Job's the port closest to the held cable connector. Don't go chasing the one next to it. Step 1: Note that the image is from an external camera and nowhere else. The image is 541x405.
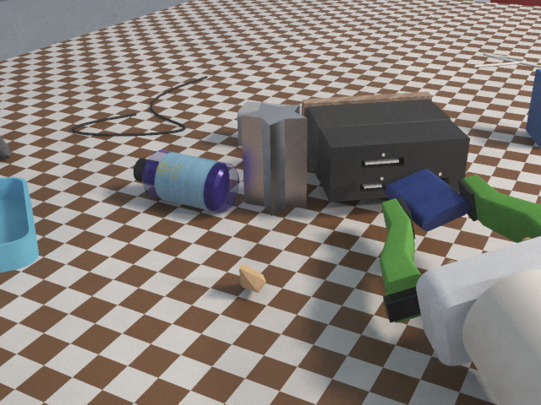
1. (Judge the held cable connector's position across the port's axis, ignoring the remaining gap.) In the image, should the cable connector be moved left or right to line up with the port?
Left
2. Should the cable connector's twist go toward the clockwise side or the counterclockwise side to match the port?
clockwise
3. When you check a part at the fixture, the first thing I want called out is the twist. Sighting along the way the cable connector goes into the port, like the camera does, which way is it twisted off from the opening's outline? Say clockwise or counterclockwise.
counterclockwise
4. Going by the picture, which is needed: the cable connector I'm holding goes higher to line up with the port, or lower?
lower
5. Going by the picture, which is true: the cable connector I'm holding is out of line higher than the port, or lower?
higher
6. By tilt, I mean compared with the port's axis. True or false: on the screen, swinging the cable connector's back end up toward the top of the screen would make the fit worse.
False
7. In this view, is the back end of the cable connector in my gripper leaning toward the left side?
No
